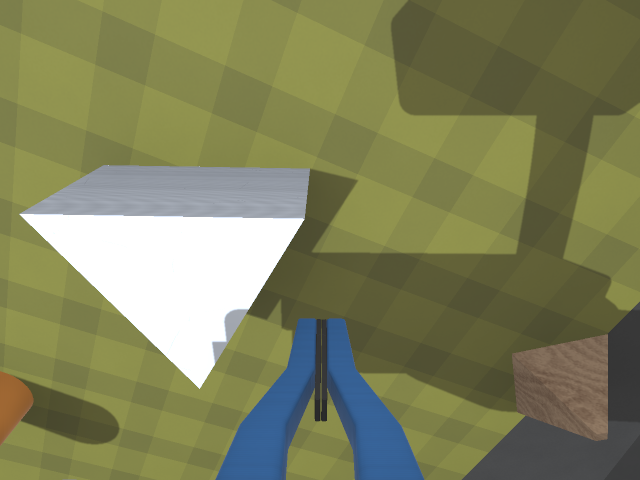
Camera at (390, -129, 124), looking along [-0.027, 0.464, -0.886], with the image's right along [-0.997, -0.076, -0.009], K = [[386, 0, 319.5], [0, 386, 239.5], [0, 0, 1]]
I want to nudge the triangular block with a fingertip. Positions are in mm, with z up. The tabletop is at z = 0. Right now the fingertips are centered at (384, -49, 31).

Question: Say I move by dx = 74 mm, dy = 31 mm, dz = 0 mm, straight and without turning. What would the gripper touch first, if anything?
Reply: The triangular block
